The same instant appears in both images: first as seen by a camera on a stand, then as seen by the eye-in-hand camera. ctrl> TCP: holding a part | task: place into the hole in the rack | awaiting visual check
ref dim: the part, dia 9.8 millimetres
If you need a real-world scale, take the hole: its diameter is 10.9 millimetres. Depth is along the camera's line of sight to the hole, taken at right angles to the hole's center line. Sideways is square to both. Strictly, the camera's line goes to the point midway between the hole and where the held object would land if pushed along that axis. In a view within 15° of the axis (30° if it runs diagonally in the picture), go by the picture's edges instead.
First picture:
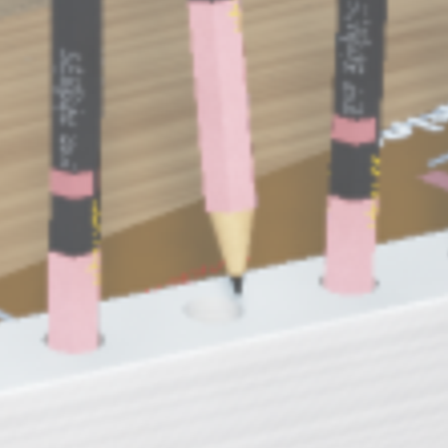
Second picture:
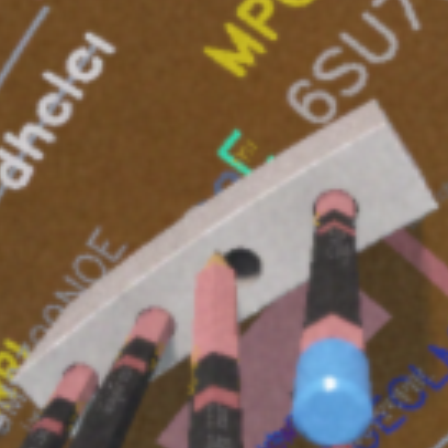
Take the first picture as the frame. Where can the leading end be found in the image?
(238, 294)
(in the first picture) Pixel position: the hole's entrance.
(213, 310)
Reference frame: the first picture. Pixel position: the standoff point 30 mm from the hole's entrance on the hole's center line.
(218, 153)
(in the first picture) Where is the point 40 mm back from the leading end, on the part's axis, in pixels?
(219, 69)
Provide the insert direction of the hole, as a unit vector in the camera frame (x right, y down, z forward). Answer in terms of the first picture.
[0.02, 0.91, 0.41]
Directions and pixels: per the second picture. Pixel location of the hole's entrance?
(240, 268)
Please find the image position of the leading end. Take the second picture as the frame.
(217, 251)
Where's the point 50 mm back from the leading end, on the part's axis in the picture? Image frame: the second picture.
(215, 364)
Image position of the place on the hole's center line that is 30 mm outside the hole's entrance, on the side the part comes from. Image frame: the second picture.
(225, 311)
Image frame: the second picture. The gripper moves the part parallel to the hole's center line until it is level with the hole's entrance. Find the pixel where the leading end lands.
(220, 244)
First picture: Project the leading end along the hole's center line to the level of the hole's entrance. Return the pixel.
(237, 328)
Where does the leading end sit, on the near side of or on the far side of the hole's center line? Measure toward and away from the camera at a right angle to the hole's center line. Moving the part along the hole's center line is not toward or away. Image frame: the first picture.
near side
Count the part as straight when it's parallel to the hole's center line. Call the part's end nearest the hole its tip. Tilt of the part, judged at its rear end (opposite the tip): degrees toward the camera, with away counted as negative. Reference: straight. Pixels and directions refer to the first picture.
-9.1°
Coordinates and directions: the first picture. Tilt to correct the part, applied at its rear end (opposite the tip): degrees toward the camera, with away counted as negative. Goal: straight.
9.1°
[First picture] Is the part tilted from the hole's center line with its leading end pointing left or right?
right
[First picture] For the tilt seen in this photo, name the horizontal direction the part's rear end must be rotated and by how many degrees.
Right, 6.4°
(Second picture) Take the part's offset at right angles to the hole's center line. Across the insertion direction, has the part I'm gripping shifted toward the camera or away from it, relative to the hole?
It has shifted toward the camera.
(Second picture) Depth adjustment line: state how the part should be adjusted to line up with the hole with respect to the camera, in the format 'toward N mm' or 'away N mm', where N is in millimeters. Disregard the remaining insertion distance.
away 4.1 mm
